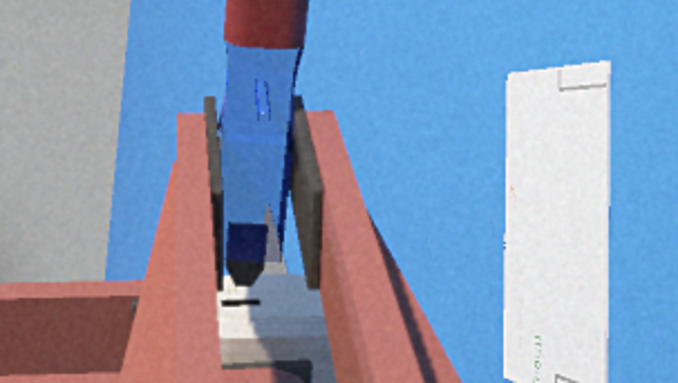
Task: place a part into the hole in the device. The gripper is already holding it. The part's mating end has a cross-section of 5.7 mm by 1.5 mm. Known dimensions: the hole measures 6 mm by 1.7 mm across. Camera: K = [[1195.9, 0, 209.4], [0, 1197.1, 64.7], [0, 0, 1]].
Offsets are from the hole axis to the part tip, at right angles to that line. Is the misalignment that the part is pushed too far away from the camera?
No
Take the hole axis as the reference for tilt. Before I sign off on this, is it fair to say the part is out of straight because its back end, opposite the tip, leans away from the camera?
Yes
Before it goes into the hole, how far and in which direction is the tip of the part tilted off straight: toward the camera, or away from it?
4° toward the camera
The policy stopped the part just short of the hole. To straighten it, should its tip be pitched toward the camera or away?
Its tip should be pitched away from the camera.
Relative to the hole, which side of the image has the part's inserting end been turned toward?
Left
